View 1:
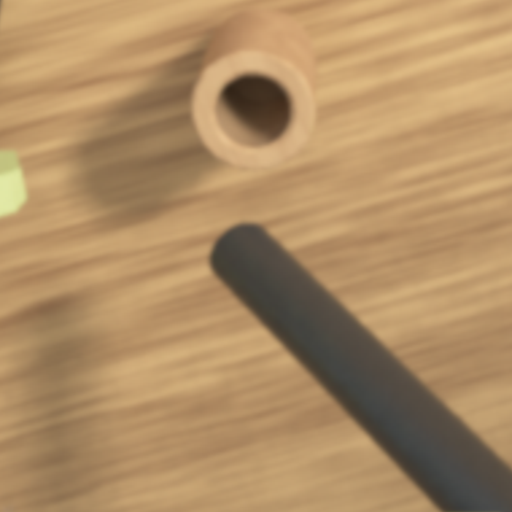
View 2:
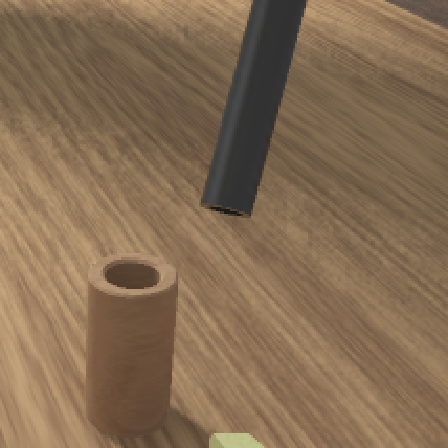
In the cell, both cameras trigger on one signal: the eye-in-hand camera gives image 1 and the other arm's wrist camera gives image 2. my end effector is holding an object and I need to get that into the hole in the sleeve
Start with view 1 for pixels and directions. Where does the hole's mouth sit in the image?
(253, 112)
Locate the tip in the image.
(240, 252)
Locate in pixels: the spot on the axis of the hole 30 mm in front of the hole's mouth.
(240, 185)
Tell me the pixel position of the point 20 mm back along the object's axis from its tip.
(332, 344)
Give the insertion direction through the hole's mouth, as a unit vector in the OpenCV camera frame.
[-0.13, -0.35, 0.93]
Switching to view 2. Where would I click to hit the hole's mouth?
(132, 273)
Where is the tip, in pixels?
(225, 210)
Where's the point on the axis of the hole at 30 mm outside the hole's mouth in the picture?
(141, 94)
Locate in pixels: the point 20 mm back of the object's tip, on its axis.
(258, 83)
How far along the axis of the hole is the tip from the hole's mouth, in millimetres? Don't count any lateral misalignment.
12 mm
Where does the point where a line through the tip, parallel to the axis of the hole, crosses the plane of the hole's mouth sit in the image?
(218, 278)
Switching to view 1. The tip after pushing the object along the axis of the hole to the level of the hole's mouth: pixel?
(245, 220)
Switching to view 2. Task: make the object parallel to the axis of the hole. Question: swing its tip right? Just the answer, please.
yes
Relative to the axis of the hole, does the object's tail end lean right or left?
right
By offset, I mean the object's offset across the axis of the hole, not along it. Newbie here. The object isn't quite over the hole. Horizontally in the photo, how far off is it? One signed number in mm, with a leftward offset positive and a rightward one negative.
-13 mm
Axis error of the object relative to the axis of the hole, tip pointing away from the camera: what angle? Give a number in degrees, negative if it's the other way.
-32.9
